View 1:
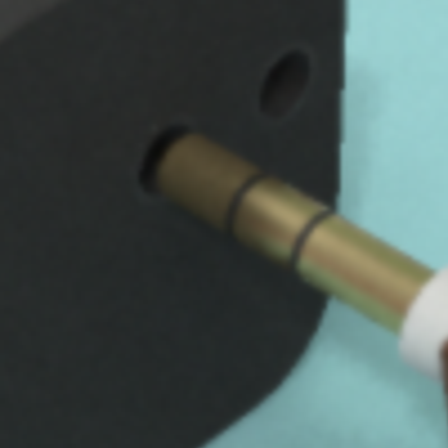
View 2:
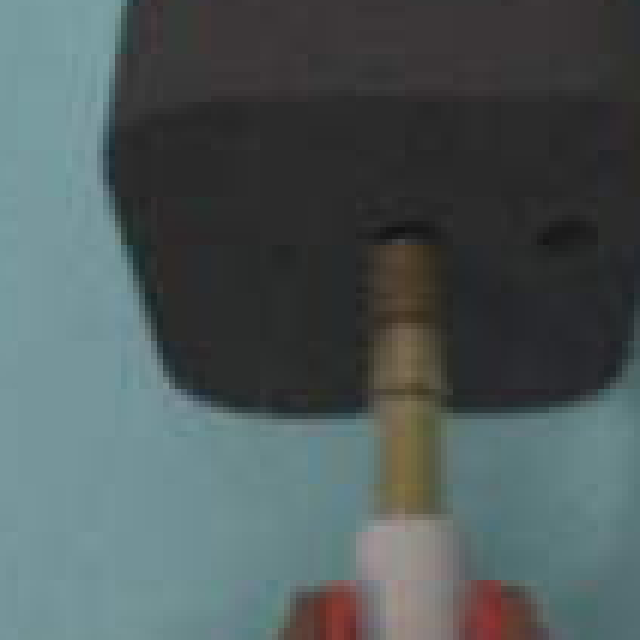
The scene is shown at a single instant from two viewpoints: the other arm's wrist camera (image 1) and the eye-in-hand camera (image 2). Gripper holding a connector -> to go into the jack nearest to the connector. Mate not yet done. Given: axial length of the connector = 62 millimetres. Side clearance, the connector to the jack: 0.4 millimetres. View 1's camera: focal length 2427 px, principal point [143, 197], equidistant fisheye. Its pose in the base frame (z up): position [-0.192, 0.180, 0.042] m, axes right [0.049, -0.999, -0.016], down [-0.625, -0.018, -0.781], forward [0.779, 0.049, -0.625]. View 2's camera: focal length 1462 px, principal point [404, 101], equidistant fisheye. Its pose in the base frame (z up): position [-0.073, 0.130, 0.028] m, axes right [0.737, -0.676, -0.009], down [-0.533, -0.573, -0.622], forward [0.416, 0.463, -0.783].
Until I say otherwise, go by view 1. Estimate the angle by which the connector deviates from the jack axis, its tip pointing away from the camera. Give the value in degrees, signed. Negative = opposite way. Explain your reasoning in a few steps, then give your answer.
If it were straight, the connector would be seen about 56° from end-on
It's seen about 56° from end-on
Its rear end leans 56 - 56 = 0°
Final answer: 0
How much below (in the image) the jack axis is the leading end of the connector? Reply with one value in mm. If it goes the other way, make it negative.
-0.2
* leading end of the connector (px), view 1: [175, 161]
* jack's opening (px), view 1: [166, 159]
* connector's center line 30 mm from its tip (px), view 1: [436, 315]
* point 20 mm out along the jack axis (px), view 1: [335, 258]
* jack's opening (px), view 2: [409, 240]
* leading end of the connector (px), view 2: [405, 249]
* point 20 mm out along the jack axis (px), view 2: [413, 423]
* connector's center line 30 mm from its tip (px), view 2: [409, 537]
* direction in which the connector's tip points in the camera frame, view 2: [-0.01, -0.78, 0.62]
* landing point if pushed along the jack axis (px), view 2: [405, 236]
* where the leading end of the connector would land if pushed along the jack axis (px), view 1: [163, 154]
